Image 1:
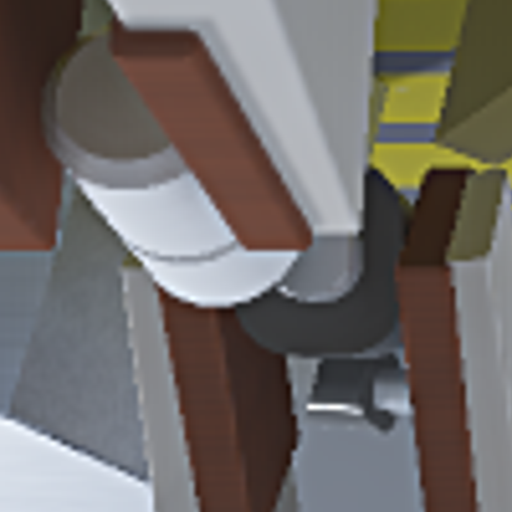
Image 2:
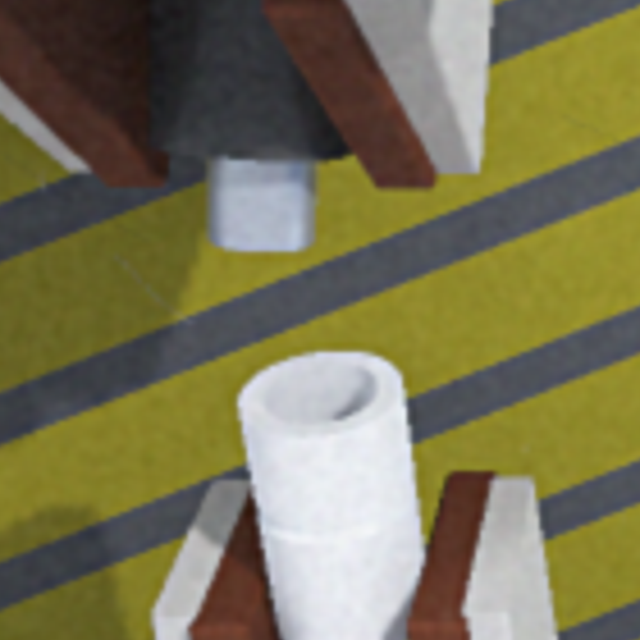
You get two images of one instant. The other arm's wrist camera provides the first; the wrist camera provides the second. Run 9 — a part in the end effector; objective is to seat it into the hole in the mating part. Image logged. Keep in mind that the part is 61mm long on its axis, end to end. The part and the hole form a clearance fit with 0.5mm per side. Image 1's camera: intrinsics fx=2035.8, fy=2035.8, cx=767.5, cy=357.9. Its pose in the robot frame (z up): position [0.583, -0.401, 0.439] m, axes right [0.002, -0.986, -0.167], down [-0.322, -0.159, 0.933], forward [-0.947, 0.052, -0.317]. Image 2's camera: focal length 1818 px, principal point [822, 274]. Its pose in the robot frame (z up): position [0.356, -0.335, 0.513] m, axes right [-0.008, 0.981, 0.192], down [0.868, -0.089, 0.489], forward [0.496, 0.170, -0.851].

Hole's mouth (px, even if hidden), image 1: [222, 227]
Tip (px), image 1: [305, 250]
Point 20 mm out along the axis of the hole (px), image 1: [281, 313]
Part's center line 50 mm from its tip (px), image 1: [371, 280]
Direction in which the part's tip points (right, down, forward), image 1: [0.08, -0.01, -1.00]
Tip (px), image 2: [262, 242]
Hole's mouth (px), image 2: [321, 392]
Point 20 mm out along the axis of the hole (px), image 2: [286, 166]
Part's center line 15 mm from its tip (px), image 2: [266, 49]
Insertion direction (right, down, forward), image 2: [-0.01, 0.87, 0.49]
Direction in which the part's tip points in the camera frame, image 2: [-0.08, 0.98, 0.20]
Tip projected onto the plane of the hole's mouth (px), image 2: [283, 374]
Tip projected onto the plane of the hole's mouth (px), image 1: [271, 194]
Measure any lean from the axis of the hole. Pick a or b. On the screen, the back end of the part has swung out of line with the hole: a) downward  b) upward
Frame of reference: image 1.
b
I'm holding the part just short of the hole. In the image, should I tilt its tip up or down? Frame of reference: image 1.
Up
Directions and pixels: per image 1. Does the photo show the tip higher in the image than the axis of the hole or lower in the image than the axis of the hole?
Higher
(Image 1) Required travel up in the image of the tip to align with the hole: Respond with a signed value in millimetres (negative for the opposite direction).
-2.8
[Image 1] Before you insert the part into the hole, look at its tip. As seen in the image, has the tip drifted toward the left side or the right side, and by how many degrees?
The right side, 5 degrees
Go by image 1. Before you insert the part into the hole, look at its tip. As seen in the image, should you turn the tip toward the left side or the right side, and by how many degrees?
The left side, 5 degrees
